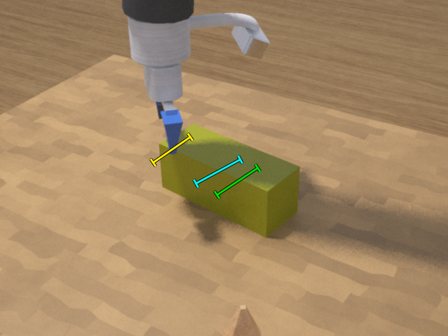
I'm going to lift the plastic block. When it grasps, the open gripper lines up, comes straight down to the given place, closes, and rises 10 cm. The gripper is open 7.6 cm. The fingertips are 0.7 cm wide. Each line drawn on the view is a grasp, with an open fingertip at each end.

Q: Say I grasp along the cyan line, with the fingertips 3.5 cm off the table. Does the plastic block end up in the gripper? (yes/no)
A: yes
